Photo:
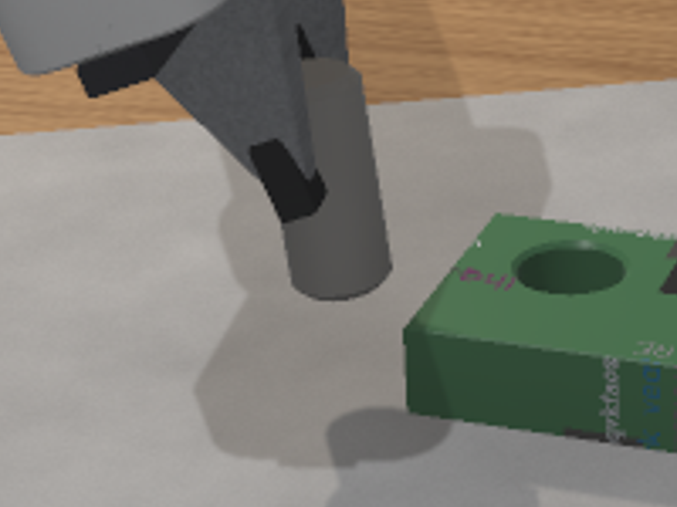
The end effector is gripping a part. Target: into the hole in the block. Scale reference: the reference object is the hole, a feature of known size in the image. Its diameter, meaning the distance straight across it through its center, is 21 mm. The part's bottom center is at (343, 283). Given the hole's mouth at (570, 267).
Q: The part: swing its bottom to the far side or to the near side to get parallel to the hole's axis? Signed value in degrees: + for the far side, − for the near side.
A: 2
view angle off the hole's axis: 63°
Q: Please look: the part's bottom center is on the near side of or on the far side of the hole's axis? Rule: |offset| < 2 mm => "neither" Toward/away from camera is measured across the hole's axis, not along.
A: near side
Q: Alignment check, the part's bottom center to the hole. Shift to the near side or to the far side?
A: far side
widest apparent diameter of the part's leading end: 81 px
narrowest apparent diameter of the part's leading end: 34 px
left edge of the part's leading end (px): (303, 288)
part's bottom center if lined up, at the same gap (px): (570, 262)
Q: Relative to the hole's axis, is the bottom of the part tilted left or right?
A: right
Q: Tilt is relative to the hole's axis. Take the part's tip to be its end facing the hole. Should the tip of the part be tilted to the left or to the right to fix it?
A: The tip should be tilted to the left.
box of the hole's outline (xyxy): [516, 242, 625, 292]
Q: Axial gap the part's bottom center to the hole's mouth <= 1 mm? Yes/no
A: yes
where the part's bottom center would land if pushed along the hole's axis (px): (343, 287)
